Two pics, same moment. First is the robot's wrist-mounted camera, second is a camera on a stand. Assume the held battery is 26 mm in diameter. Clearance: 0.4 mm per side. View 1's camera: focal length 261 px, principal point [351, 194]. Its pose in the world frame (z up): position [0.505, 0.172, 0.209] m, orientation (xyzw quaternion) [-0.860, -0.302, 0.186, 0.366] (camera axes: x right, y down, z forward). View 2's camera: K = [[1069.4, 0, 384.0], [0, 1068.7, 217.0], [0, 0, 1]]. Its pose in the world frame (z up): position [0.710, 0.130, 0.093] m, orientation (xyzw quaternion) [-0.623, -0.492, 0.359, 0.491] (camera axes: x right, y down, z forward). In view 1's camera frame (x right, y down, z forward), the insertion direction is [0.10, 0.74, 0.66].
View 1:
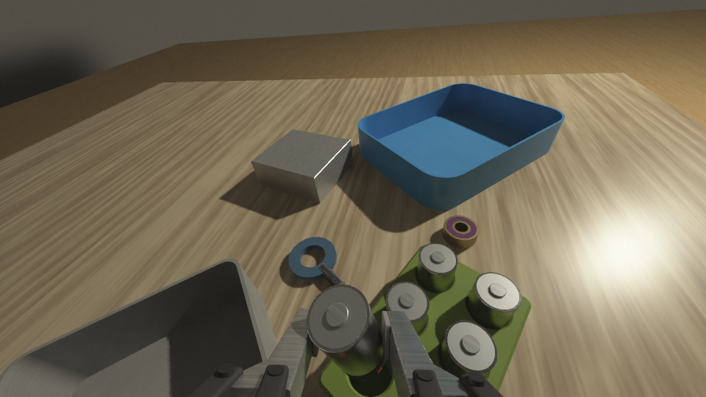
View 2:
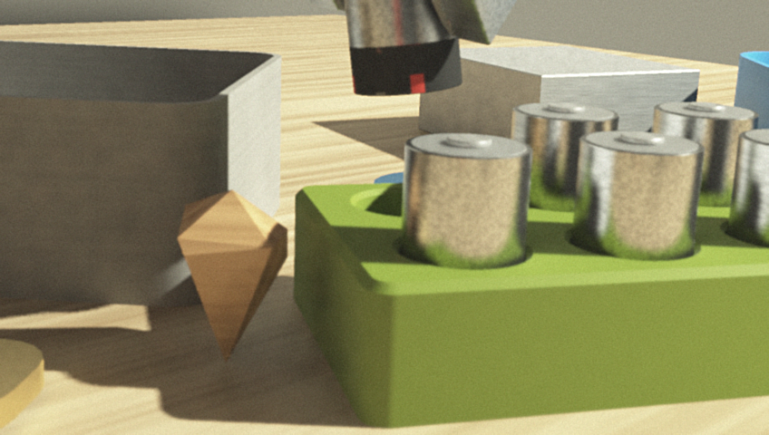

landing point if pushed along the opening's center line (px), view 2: [403, 199]
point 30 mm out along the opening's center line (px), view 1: [366, 350]
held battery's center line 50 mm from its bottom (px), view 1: [337, 315]

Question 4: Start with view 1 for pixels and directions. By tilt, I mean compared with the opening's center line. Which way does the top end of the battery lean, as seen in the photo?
Left

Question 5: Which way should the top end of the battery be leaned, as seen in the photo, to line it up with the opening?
Right
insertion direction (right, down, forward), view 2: [-0.04, 0.96, 0.26]
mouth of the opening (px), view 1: [369, 368]
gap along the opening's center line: 27.2 mm

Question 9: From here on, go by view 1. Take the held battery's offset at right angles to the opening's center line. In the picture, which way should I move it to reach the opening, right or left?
right

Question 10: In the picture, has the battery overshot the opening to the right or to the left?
It has overshot to the left.

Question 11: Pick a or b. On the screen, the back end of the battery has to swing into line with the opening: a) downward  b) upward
b

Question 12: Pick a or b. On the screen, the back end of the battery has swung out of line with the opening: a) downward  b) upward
a
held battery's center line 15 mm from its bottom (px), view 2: [402, 25]
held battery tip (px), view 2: [408, 88]
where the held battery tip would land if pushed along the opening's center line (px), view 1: [365, 366]

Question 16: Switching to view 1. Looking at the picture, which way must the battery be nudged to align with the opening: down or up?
Down
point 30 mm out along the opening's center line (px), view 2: [415, 78]
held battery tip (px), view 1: [362, 351]
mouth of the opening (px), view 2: [410, 202]
